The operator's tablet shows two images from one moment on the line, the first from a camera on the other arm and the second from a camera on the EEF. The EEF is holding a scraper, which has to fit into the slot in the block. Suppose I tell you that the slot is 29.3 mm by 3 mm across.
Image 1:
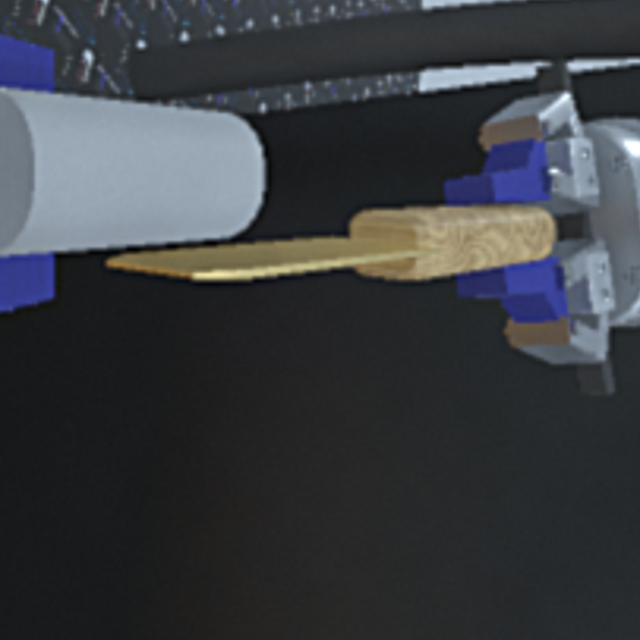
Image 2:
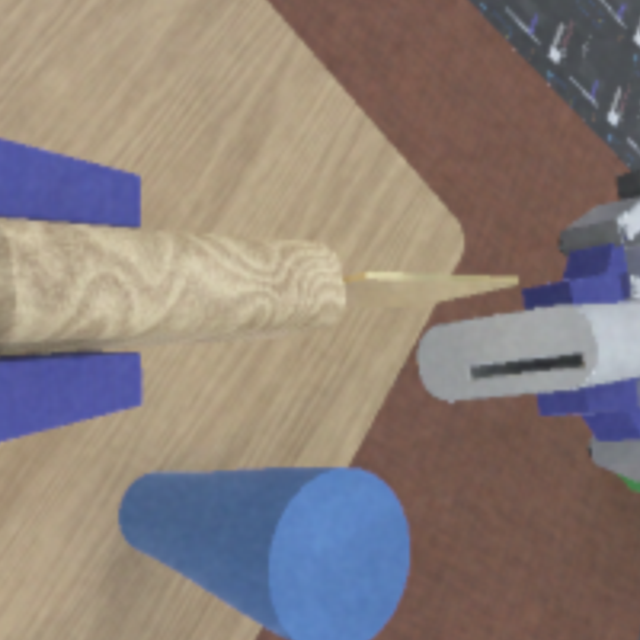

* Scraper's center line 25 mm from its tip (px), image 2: (427, 292)
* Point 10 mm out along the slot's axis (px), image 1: (198, 156)

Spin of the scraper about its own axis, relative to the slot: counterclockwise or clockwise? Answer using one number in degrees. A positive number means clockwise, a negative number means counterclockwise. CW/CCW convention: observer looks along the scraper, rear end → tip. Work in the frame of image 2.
-3

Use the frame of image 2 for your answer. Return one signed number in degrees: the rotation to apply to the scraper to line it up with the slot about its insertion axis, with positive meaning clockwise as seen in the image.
3

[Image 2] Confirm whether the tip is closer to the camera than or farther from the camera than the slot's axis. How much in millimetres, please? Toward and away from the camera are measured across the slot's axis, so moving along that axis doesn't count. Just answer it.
7 mm farther

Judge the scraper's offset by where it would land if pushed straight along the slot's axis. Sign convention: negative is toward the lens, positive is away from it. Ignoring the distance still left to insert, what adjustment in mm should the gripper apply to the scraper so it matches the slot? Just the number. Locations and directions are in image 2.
-7
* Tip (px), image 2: (476, 292)
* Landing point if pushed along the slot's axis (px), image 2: (488, 292)

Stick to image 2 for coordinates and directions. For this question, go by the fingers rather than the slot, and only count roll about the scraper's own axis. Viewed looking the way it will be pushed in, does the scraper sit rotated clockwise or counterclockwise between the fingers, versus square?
counterclockwise

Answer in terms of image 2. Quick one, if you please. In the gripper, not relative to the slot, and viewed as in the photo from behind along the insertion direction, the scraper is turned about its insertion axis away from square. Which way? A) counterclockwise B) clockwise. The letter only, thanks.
A
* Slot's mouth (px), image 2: (523, 366)
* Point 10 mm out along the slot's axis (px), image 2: (501, 369)

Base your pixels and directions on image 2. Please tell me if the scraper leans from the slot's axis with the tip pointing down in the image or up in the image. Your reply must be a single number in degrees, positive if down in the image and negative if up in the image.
0
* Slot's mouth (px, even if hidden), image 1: (160, 154)
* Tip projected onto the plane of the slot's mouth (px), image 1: (128, 271)
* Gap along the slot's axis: 5 mm
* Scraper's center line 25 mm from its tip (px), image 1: (245, 259)
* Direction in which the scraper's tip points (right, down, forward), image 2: [0.55, 0.01, 0.83]

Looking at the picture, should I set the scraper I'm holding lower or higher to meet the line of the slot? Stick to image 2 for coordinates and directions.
lower

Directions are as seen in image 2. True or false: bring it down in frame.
True

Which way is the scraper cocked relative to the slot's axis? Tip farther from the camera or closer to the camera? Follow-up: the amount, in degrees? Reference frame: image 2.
7° farther

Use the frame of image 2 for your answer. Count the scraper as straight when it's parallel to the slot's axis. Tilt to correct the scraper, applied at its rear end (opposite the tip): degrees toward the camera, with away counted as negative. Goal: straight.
-7°
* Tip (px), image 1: (148, 268)

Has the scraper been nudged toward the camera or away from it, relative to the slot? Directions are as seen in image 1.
Away from it

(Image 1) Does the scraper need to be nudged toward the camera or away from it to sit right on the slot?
Toward it

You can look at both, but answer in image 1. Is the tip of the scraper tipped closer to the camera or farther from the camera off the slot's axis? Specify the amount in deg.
7° farther

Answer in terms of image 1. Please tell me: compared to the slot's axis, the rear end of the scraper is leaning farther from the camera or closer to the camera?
Closer
